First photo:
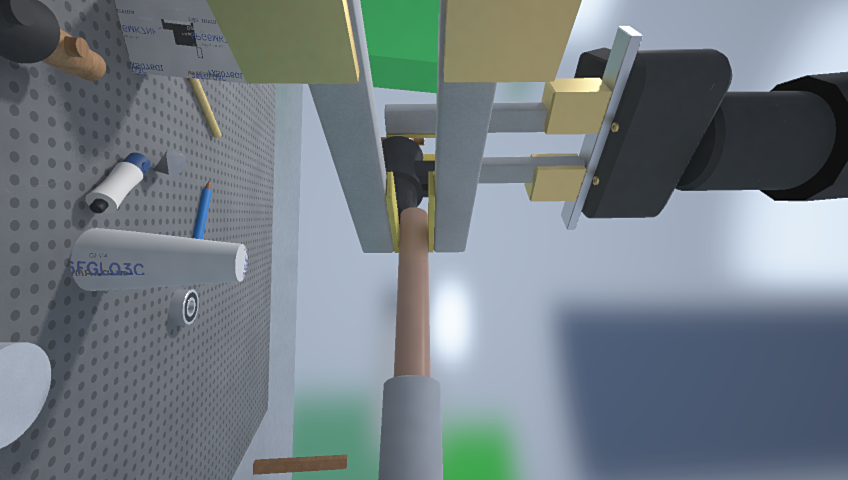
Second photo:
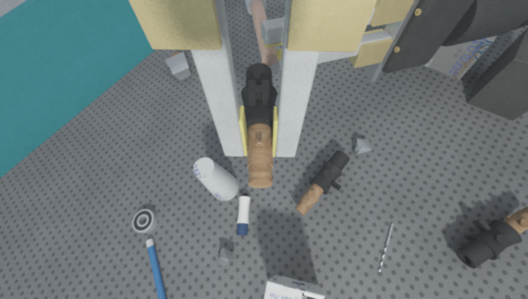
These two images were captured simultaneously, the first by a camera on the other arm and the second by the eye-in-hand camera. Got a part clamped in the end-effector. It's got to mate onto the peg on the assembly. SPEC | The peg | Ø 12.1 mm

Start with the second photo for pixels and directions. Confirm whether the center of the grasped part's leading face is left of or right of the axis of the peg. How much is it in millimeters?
10.5 mm left
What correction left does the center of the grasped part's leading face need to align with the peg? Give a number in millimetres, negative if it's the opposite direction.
-10.5
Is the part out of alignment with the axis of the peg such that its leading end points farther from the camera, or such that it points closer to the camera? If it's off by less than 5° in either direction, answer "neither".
neither
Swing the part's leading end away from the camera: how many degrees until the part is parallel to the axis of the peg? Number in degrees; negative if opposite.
-1
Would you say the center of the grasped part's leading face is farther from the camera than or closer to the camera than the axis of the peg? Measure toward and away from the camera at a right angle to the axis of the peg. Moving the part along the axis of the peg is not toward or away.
Farther
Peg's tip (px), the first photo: (414, 216)
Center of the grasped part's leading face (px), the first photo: (393, 224)
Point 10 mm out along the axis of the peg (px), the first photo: (414, 199)
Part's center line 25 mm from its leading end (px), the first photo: (396, 190)
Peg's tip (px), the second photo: (269, 59)
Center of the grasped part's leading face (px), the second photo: (258, 73)
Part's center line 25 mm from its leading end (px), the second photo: (259, 97)
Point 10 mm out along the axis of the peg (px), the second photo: (272, 69)
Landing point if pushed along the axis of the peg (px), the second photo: (258, 70)
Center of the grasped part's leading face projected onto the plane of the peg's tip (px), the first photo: (393, 229)
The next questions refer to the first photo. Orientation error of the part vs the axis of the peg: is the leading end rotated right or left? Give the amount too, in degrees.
1° left
